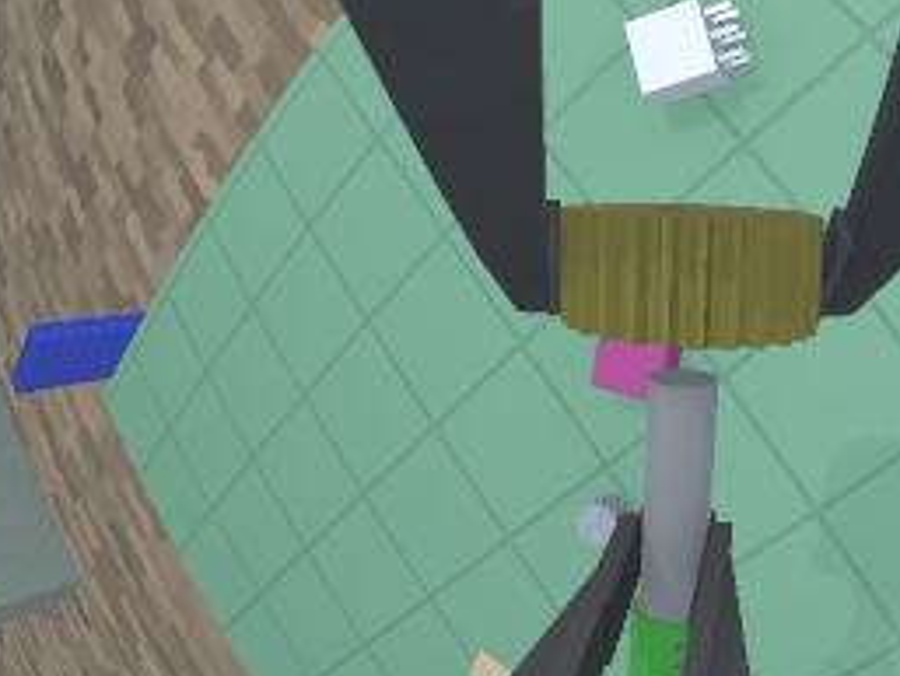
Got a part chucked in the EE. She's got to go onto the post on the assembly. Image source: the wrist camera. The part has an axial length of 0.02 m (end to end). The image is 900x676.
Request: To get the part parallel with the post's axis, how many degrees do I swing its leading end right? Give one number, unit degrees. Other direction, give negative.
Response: 0.0
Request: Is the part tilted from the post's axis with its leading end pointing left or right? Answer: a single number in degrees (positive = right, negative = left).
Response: 0.0
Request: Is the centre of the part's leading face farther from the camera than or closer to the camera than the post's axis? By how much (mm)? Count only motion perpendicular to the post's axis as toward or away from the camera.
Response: Unclear from this view: somewhere between 7.0 mm closer and 4.0 mm farther. A closer look or another angle would help.
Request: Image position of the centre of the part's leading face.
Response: (689, 320)
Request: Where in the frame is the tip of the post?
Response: (683, 377)
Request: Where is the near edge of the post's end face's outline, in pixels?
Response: (682, 387)
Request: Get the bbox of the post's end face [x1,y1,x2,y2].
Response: [648, 368, 718, 387]
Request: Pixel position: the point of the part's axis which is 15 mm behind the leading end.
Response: (692, 235)
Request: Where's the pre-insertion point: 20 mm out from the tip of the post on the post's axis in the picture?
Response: (687, 267)
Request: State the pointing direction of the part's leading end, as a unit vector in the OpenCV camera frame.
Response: [0.00, 0.95, 0.31]
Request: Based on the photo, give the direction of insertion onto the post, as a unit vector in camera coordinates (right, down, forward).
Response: [0.00, 0.95, 0.31]
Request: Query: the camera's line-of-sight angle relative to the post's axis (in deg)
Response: 74.7 degrees
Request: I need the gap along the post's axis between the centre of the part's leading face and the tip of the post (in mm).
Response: 10.8 mm
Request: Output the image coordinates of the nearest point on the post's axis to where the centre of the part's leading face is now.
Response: (685, 319)
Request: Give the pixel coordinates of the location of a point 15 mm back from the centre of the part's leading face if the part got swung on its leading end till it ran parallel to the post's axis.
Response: (692, 235)
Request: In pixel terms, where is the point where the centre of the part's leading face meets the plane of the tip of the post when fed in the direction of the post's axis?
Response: (686, 379)
